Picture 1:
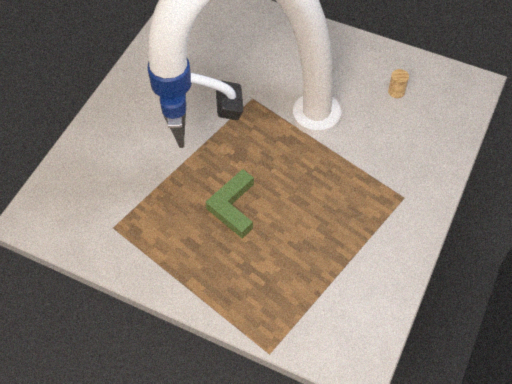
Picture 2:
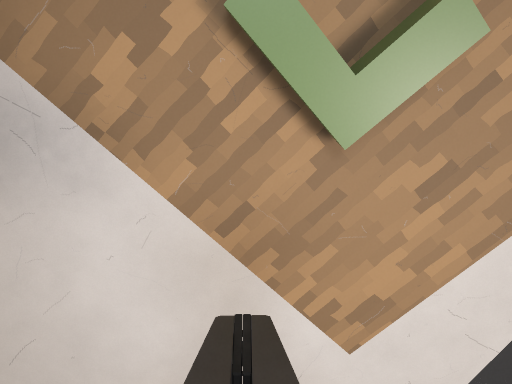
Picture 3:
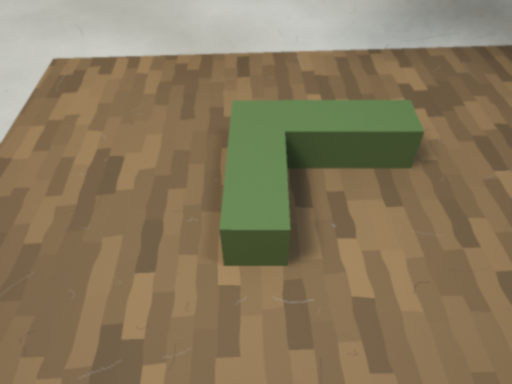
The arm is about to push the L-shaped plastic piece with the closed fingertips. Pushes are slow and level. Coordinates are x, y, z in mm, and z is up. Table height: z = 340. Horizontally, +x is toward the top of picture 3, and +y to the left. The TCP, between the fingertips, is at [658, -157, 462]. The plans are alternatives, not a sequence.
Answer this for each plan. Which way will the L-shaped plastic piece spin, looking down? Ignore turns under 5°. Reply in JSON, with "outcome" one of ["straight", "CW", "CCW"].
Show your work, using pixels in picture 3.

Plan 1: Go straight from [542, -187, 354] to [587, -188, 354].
Center of mass: [297, 155]
Path: [331, 192] to [321, 130]
Looking along the push, its line passes 13 mm right of the center of mass.
Pushing on the right turns it counterclockwise.
Answer: {"outcome": "CCW"}

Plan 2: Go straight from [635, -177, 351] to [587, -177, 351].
Center of mass: [297, 155]
Path: [294, 85] to [298, 135]
Looking along the push, its line passes 2 mm left of the center of mass.
That leaves almost no lever to turn it.
Answer: {"outcome": "straight"}
